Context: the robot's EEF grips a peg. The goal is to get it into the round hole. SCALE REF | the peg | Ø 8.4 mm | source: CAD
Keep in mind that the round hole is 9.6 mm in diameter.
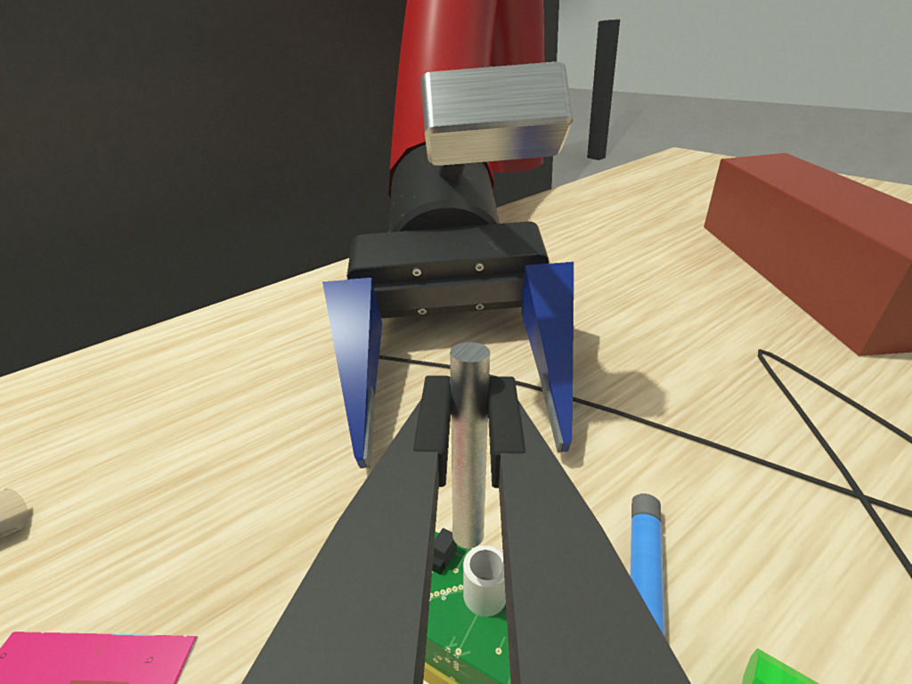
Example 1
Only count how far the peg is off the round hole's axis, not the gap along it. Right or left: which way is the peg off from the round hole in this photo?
It's off to the left.

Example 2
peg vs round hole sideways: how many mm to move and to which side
5.1 mm, right

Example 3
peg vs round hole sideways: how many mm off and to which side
5.1 mm, left

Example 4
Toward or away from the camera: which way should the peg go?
Away from the camera

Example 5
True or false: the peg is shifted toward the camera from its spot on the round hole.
True
